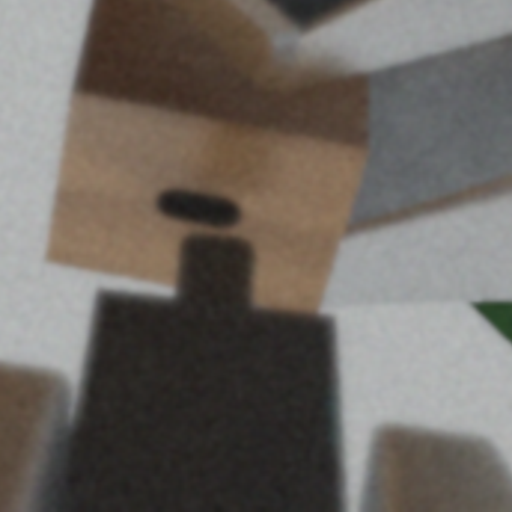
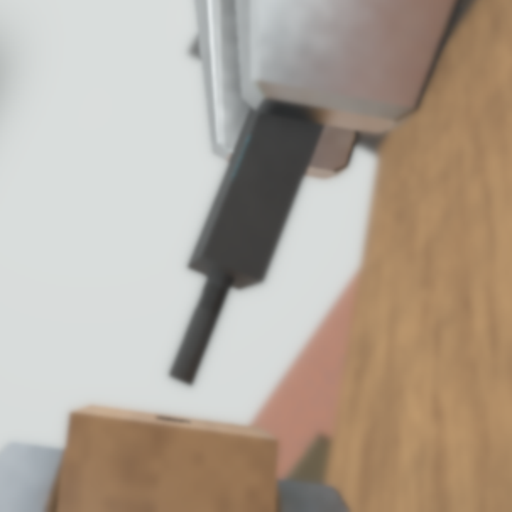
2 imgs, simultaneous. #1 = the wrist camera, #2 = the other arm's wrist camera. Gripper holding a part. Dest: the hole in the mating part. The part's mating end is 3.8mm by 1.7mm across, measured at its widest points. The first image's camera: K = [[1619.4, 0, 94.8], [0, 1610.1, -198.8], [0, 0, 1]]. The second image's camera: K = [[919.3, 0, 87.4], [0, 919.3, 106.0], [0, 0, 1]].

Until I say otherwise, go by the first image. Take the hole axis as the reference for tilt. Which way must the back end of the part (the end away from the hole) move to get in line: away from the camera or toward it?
Away from the camera

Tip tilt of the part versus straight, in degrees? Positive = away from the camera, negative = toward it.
+16°

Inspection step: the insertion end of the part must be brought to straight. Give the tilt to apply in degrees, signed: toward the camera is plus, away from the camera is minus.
16°

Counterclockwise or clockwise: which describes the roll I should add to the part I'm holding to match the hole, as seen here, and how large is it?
Clockwise, 5°.

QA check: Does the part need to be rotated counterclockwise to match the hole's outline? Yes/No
No

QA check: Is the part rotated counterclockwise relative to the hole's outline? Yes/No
Yes

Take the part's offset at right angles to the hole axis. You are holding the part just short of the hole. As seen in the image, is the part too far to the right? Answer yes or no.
Yes
